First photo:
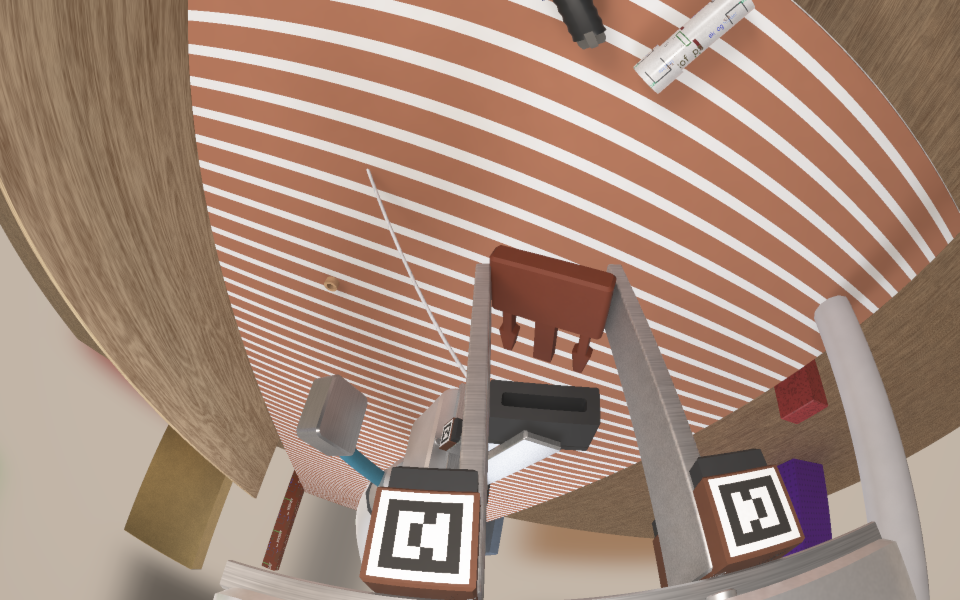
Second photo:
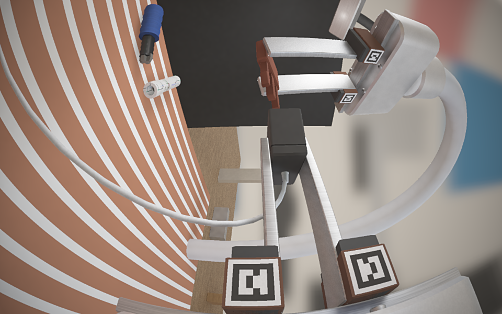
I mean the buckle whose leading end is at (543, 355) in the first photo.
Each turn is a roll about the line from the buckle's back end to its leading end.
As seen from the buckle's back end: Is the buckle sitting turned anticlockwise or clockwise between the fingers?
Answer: clockwise
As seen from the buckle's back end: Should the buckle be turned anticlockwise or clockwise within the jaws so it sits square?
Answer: anticlockwise
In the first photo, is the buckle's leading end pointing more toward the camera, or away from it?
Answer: away
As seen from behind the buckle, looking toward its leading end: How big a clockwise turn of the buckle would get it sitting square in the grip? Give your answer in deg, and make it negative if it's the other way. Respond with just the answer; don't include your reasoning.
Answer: -24
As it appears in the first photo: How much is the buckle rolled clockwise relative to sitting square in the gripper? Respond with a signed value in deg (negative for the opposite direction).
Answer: 24
